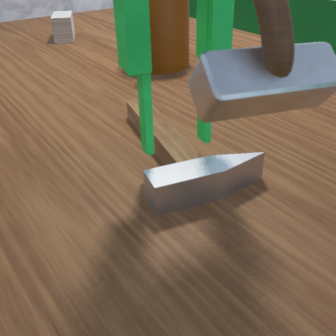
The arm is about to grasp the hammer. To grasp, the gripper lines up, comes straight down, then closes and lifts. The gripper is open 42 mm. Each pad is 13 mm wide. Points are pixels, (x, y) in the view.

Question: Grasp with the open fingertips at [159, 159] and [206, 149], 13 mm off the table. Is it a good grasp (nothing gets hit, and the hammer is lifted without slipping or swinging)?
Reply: Yes.
